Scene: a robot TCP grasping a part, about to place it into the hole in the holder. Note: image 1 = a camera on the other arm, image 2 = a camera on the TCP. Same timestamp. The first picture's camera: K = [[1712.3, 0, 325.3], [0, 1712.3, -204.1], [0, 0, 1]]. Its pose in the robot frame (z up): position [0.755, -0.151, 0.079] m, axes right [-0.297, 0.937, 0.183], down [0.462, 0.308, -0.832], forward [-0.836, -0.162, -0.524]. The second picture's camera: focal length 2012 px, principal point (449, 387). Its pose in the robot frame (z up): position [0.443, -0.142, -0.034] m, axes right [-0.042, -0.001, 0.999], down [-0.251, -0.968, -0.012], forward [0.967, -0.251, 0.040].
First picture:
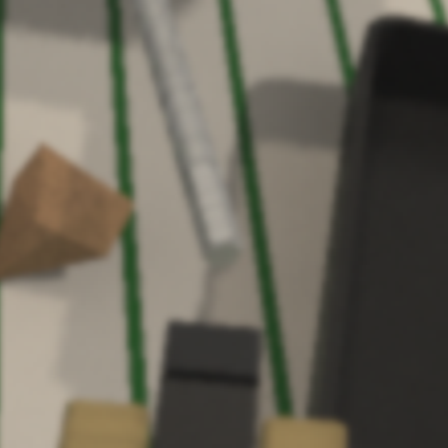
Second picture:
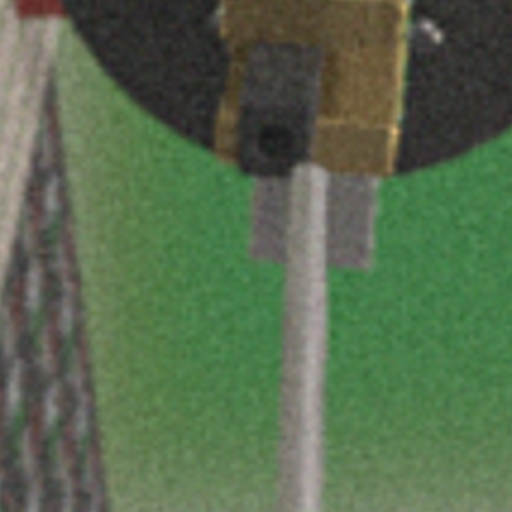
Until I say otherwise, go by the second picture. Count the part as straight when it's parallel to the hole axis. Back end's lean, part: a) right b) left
a

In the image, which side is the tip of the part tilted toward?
Left

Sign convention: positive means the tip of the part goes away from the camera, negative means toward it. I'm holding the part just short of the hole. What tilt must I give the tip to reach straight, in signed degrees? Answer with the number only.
17

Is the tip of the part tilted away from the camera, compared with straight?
No

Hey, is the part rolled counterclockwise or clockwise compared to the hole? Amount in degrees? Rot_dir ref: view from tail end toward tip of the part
Unclear from this view: probably between 23 degrees clockwise and 7 degrees counterclockwise. A closer look or another angle would help.
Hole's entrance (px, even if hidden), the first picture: (212, 351)
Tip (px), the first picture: (224, 255)
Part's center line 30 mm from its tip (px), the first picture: (160, 37)
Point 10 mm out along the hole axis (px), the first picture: (221, 268)
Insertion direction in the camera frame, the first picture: [-0.02, 0.50, -0.87]
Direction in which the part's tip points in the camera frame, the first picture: [0.27, 0.55, -0.79]
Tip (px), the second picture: (308, 175)
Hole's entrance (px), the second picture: (274, 142)
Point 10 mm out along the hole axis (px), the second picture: (267, 182)
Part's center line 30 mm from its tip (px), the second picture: (302, 396)
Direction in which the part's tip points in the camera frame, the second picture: [-0.03, -0.74, 0.67]
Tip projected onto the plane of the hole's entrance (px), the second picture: (312, 144)
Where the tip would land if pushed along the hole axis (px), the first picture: (217, 320)
